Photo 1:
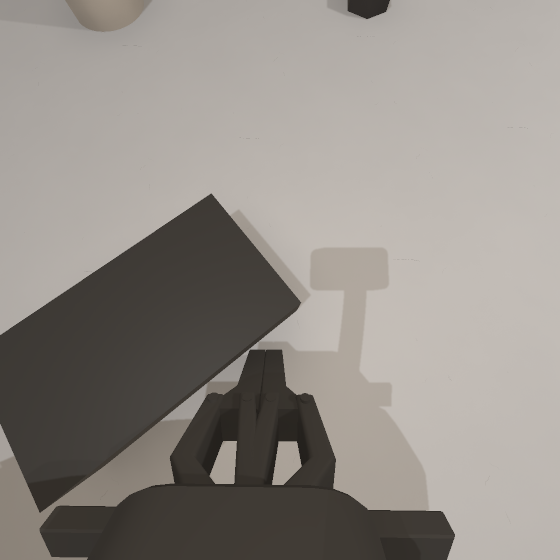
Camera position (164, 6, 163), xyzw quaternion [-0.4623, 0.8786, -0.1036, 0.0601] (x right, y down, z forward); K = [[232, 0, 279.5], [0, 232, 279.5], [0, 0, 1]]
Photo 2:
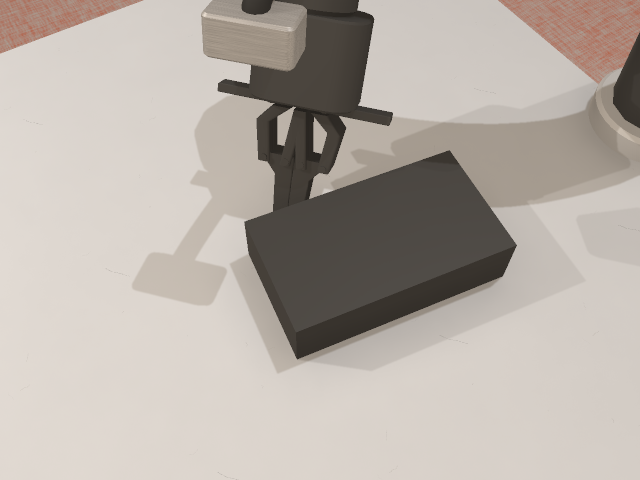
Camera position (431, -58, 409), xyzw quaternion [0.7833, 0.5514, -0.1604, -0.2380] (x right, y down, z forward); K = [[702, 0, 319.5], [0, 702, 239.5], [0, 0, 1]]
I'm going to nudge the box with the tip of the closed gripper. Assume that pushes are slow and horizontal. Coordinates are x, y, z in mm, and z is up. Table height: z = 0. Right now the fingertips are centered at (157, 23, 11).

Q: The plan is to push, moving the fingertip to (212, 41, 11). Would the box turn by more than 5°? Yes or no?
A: Yes

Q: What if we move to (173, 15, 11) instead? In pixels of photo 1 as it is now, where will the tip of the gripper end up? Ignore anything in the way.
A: (263, 333)

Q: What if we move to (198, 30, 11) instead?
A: (222, 314)

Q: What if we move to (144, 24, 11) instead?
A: (277, 382)
